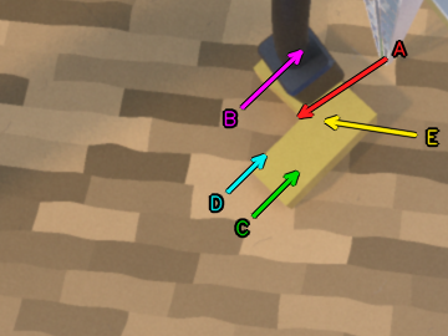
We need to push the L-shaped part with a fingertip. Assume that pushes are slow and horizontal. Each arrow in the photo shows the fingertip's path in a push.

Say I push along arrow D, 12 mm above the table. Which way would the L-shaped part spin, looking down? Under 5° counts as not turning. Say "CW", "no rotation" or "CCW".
no rotation
